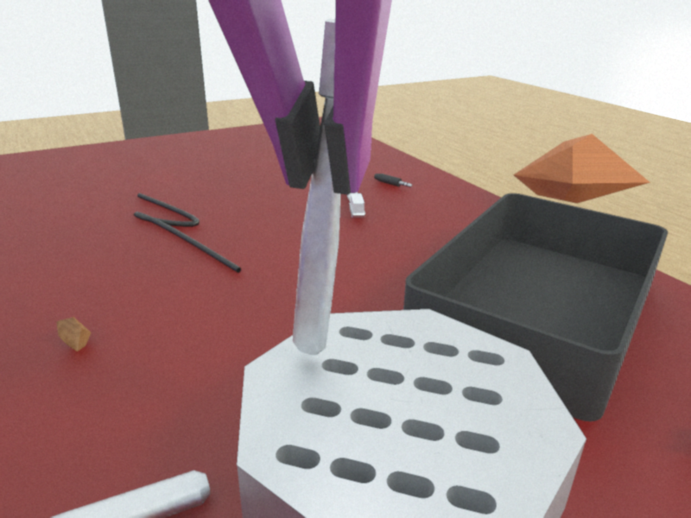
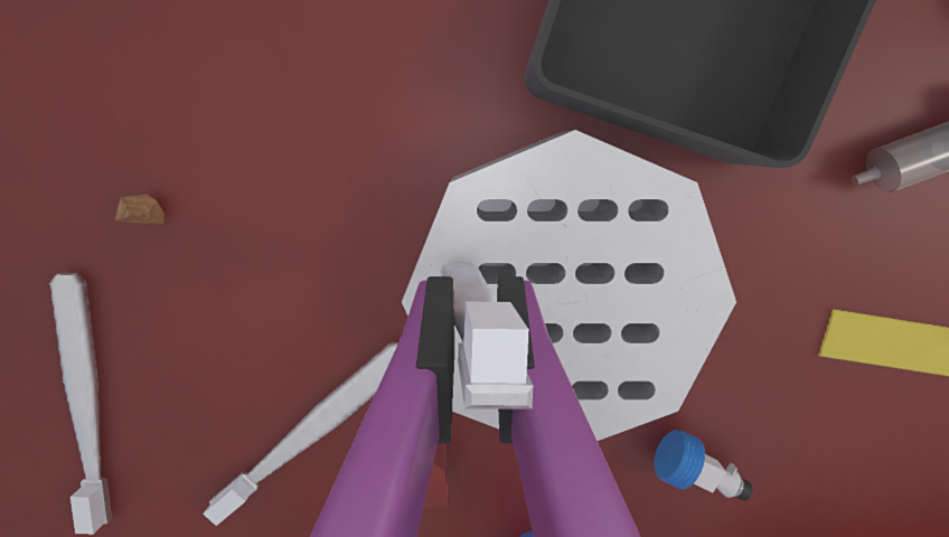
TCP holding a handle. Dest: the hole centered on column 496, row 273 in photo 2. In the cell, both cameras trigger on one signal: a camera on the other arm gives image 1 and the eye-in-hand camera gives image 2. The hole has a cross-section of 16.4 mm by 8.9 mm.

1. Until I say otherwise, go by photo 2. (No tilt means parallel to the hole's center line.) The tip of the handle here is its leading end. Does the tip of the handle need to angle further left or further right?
Further right

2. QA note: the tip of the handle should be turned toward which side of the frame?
Right

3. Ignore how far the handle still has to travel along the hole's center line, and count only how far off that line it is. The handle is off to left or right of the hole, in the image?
Left

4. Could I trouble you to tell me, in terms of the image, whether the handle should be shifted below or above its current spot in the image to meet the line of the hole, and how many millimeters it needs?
Below, 2 mm

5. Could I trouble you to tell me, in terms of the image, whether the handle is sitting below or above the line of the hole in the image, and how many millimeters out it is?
Above, 2 mm

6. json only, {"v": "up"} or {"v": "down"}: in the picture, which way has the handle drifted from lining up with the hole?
{"v": "up"}

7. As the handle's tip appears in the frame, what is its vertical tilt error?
Tip tilted down

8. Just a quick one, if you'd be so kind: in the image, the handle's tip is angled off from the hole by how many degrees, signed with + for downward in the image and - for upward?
+4.2°

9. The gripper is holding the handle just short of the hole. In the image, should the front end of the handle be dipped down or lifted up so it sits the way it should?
up
